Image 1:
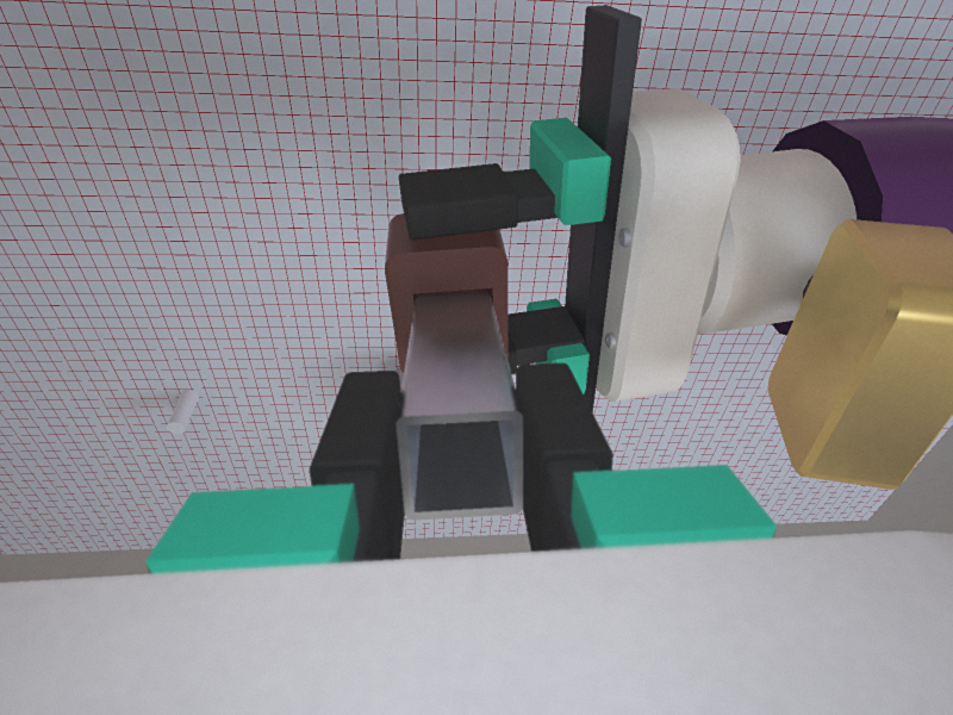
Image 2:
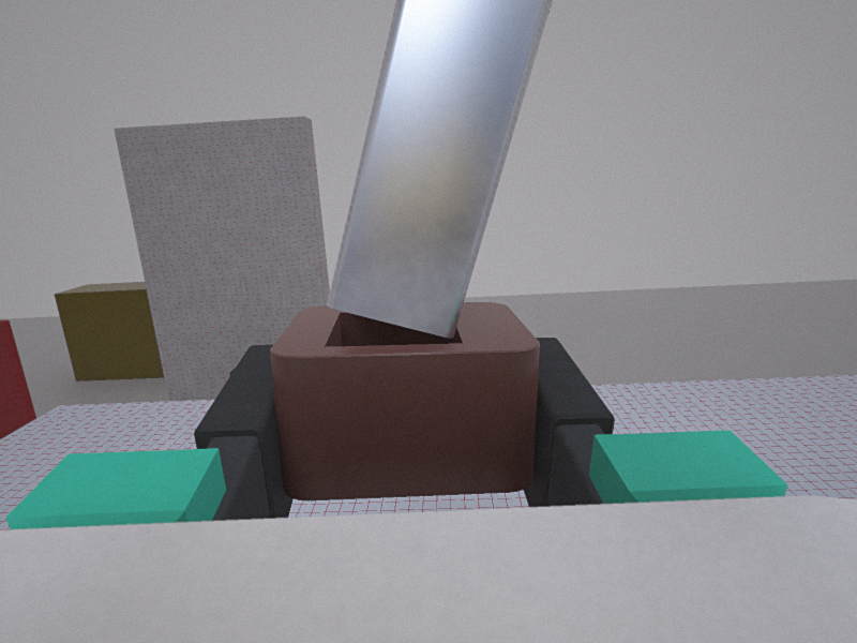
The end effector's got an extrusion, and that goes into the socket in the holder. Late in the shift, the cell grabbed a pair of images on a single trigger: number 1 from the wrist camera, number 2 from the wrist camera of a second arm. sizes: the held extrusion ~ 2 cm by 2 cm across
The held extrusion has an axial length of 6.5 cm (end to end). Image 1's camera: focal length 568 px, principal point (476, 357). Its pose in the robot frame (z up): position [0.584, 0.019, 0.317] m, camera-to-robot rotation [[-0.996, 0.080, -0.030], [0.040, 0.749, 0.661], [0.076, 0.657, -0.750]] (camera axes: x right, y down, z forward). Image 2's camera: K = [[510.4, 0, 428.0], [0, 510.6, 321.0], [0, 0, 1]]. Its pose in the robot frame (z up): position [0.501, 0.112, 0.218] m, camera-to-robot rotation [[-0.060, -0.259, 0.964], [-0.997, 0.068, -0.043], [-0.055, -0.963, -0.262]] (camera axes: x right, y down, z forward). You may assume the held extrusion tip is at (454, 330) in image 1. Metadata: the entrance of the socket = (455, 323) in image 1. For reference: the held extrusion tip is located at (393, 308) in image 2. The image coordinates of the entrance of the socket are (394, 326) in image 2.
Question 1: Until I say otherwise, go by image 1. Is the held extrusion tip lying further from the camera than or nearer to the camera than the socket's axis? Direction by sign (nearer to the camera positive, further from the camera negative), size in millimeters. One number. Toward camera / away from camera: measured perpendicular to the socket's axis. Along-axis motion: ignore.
0
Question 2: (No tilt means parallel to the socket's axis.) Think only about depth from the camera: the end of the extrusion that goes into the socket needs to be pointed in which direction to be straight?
Toward the camera
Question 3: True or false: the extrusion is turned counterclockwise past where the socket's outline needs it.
False
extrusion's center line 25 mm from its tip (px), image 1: (456, 368)
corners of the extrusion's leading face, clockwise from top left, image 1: (414, 296), (491, 293), (492, 363), (420, 366)
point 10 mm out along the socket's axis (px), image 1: (457, 345)
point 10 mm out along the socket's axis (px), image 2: (393, 268)
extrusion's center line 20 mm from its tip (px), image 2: (423, 191)
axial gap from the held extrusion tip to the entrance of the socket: 3 mm
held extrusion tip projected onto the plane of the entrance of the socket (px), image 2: (393, 325)
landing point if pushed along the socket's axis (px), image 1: (454, 324)
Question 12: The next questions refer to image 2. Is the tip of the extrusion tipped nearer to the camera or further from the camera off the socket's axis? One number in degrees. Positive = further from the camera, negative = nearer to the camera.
0
